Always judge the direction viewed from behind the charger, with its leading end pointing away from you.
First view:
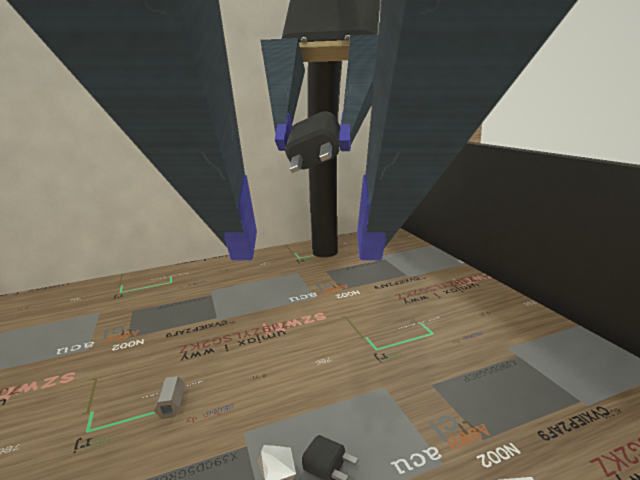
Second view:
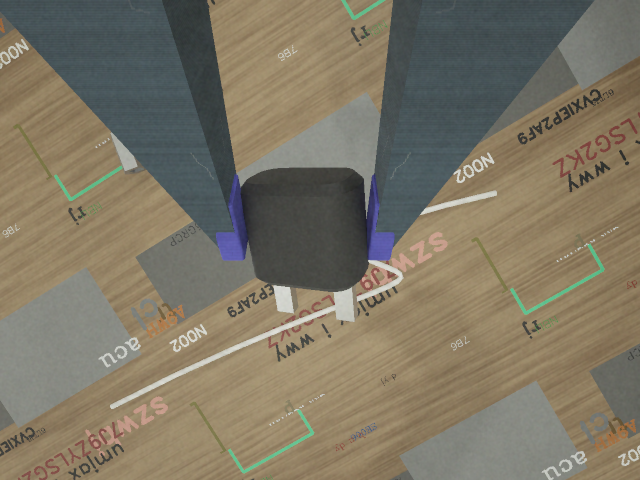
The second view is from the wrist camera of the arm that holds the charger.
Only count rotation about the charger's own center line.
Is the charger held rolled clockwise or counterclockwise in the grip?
Clockwise
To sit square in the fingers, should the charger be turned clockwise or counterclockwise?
Counterclockwise
